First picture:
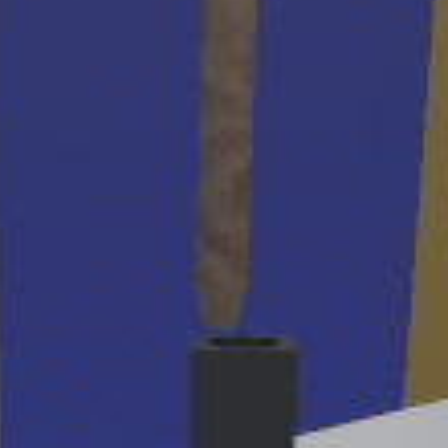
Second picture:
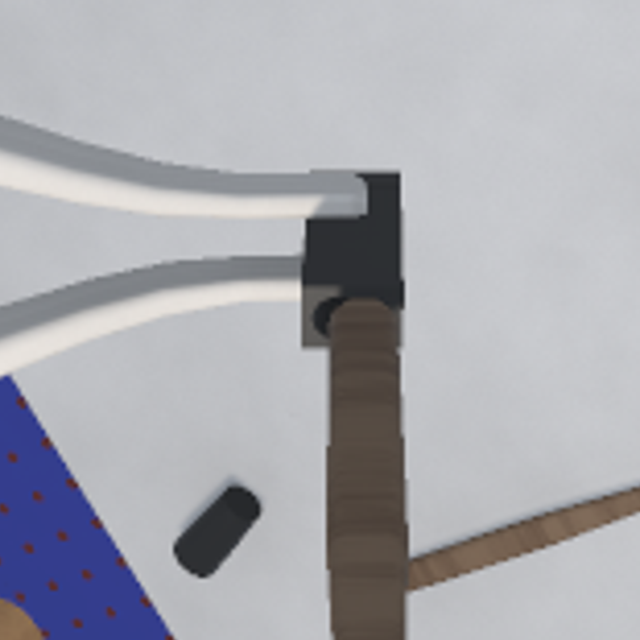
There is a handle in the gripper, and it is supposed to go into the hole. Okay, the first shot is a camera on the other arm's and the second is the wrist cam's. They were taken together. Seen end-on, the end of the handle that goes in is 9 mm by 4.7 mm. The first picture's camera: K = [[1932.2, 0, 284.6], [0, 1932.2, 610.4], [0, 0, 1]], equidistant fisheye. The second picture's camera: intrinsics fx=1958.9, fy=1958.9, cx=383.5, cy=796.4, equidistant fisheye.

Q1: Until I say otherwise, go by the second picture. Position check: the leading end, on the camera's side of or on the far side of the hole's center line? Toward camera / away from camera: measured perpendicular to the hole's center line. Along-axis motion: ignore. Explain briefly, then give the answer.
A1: The second picture: leading end at (363, 308), hole at (352, 318)
The first picture: leading end at (220, 327), hole at (243, 342)
Let g be the gap along the axis, d the offset away from the second picture's camera, and s the offset to the right in the second picture
s ≈ 1.5 mm
In the second picture it looks -1.4 mm out along the axis: 0.44 g + 0.9 d - 0.01 s = -1.4
In the first picture it looks 1.4 mm out along the axis: 1.0 g + 0.1 s = 1.4
Solving: g = 1.2 mm, d = -2.2 mm
Final answer: camera's side
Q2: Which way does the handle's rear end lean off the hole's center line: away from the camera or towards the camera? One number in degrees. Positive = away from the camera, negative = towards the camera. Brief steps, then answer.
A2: Leading end at (363, 308)
50 mm back along its center line: (366, 508)
If it were straight, that would be at (361, 500)
The difference has a component of 7.8 px away from the camera
At about 7.61 px/mm, that's 7.8 / 7.61 = 1.0 mm
Its rear end leans asin(1.0 / 50) = 1° that way, so its leading end points towards the camera
Final answer: 1
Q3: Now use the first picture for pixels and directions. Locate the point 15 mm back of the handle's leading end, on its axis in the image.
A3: (225, 164)
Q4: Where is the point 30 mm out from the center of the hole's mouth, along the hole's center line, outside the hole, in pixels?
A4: (246, 14)
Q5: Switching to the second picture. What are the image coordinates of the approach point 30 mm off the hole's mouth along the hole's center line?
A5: (349, 425)
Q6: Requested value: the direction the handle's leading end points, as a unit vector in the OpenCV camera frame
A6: [-0.02, -0.66, 0.75]
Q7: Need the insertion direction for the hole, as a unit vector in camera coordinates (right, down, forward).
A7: [0.00, -0.64, 0.77]
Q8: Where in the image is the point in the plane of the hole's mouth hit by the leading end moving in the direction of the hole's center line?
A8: (363, 304)
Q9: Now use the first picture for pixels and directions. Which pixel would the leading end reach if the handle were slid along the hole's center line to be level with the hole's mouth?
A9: (220, 340)
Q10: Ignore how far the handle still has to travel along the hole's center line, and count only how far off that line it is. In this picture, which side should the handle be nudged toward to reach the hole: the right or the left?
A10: It should be nudged toward the right.
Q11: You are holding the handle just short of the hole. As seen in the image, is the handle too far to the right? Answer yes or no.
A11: No
